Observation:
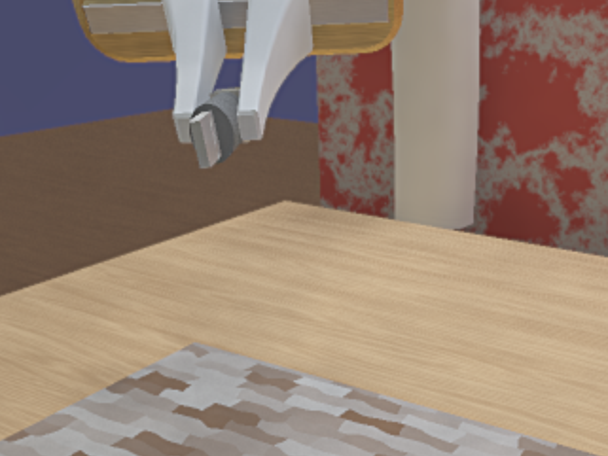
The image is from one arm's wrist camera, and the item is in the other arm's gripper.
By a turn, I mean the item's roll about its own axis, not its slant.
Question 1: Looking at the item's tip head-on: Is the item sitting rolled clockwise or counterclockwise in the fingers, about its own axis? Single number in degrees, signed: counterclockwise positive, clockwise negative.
+5

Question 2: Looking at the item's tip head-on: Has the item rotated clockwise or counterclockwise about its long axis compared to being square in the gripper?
Counterclockwise

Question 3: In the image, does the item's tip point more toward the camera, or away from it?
Toward
